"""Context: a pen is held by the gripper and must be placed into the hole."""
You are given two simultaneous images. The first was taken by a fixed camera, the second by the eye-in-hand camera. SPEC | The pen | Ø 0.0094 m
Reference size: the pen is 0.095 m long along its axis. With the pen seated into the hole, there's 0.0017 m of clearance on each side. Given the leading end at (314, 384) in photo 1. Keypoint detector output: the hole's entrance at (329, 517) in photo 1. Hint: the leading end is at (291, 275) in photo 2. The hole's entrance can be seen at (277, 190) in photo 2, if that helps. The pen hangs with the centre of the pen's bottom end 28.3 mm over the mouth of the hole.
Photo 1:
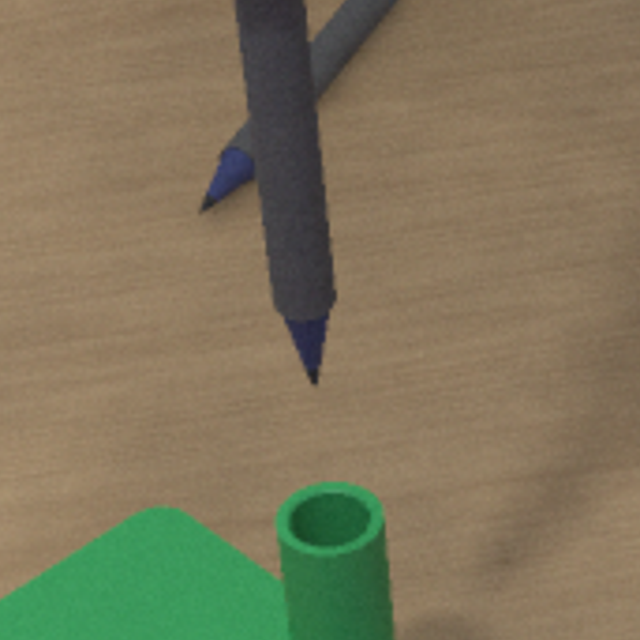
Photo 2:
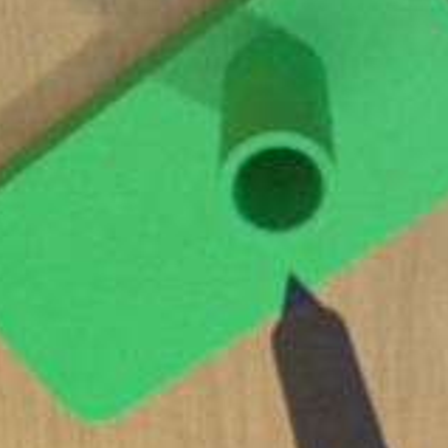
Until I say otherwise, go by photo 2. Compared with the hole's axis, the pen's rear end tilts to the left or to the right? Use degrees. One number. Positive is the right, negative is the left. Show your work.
Leading end at (291, 275)
30 mm back along its center line: (324, 389)
If it were straight, that would be at (295, 387)
The difference has a component of 28.4 px to the right
At about 8.95 px/mm, that's 28.4 / 8.95 = 3.2 mm
Its rear end leans asin(3.2 / 30) = 6° that way, so its leading end points to the left
Answer: 6
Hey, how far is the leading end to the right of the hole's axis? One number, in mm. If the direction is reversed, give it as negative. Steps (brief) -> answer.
Leading end at (291, 275), hole at (277, 190)
Gap along the axis ≈ 28.3 mm
Pushed straight in, it lands at (287, 191)
Its miss has a component of 10.0 px to the right
Scale that way ≈ 7.1 px/mm
Offset = 10.0 / 7.1 = 1.4 mm
Answer: 1.4
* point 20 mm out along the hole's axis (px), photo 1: (319, 420)
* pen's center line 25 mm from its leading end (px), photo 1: (300, 261)
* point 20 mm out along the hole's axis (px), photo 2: (279, 247)
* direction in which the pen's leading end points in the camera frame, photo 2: [0.00, -0.53, 0.85]
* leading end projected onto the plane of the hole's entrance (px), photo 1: (329, 524)
